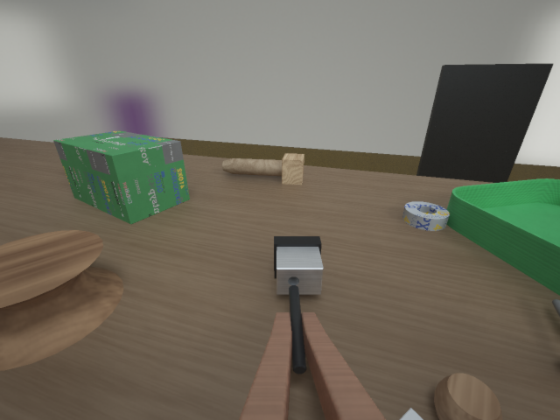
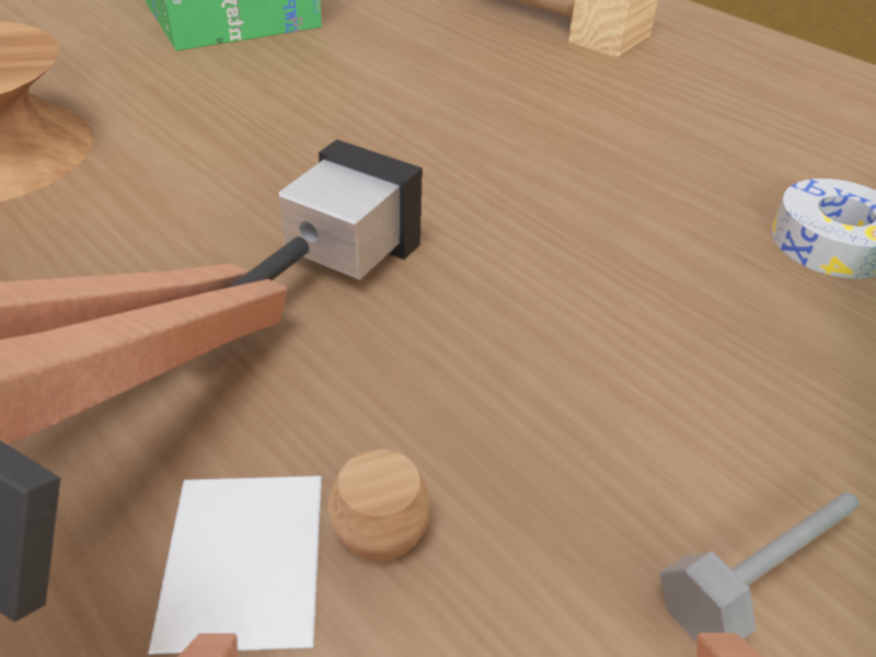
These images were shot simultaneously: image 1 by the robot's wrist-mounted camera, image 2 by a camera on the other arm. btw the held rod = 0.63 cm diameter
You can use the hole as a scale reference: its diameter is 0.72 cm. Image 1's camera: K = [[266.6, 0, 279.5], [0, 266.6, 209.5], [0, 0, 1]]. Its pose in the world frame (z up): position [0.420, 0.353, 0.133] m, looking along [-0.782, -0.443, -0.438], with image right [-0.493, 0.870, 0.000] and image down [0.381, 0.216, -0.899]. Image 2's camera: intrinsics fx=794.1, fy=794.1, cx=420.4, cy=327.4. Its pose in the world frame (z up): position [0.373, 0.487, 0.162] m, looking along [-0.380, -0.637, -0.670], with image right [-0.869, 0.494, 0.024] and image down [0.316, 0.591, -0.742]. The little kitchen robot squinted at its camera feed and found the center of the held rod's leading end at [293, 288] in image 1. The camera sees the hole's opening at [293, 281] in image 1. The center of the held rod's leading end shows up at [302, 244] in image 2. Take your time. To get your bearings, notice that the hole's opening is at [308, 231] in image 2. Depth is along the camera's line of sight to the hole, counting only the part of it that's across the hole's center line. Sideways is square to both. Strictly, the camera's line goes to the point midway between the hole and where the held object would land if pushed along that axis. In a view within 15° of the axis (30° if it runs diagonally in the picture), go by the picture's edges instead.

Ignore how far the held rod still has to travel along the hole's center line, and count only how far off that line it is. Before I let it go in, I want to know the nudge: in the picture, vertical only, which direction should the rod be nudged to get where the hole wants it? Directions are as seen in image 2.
Up

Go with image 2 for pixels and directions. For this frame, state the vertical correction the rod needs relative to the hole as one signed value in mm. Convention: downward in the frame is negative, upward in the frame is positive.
+1.9 mm

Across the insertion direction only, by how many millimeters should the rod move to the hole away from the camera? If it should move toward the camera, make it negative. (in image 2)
-2.2 mm

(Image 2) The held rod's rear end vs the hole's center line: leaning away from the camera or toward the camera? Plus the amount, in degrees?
toward, 2 degrees

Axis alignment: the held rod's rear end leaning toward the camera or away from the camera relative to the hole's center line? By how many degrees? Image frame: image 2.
toward, 2 degrees
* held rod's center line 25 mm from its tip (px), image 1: [295, 319]
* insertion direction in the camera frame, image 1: [0.00, -0.44, 0.90]
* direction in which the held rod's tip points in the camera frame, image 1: [0.00, -0.40, 0.92]
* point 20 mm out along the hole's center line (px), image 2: [267, 264]
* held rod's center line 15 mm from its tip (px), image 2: [271, 267]
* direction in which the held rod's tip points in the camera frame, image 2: [0.51, -0.53, 0.68]
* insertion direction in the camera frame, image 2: [0.51, -0.57, 0.64]
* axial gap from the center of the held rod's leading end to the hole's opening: 3.3 mm
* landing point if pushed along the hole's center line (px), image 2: [309, 239]
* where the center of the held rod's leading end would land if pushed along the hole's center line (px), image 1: [293, 284]
